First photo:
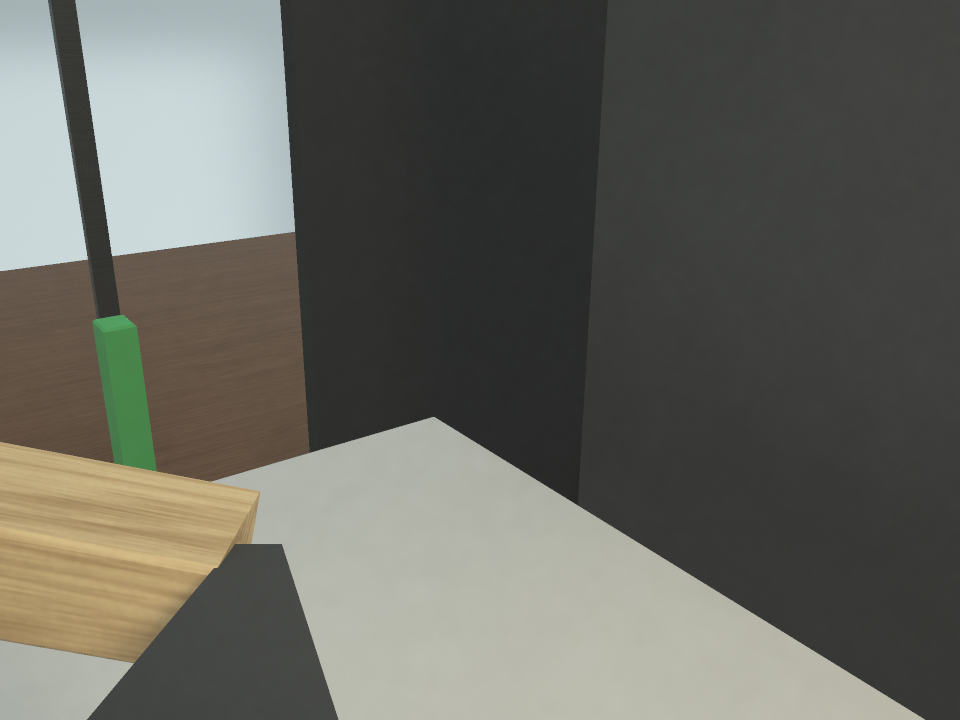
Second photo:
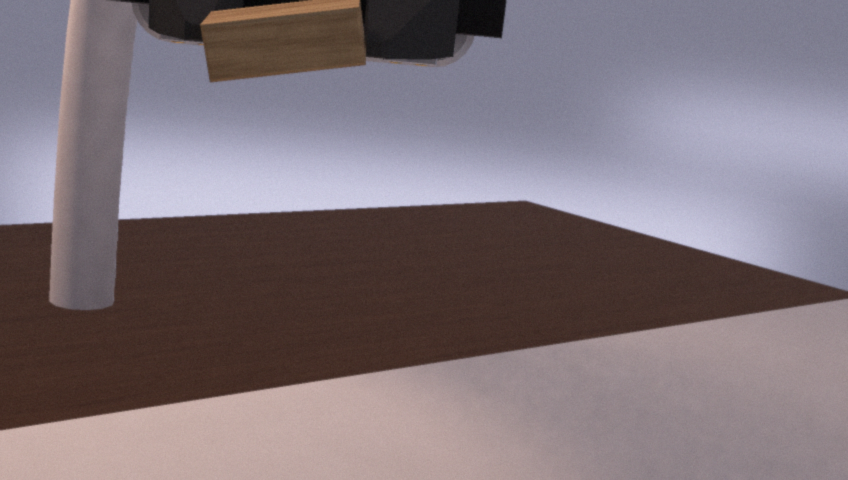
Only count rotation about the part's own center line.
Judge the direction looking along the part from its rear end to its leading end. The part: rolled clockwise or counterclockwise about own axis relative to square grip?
clockwise
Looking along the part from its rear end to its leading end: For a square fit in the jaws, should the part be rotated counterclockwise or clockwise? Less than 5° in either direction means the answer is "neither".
counterclockwise
